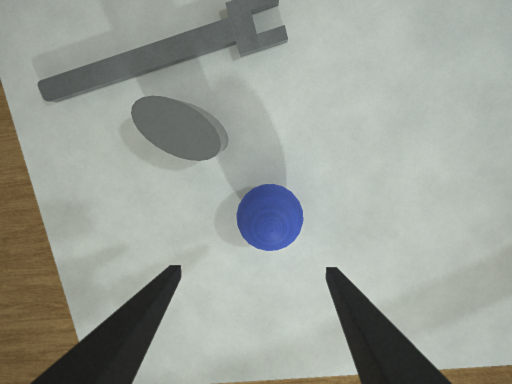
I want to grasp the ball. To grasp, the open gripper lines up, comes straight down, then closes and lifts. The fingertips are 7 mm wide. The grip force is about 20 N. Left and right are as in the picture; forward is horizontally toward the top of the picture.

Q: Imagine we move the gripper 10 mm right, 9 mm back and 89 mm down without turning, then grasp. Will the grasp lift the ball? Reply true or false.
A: true

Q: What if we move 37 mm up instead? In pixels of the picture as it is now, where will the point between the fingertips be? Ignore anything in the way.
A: (248, 329)

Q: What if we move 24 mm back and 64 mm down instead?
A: (256, 255)

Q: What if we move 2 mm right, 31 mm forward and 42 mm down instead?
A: (258, 185)

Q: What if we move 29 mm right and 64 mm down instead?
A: (299, 223)

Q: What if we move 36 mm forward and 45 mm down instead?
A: (255, 174)

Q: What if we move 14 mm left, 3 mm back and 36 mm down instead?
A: (231, 245)

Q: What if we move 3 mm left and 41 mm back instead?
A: (246, 346)

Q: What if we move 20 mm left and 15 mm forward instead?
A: (207, 240)
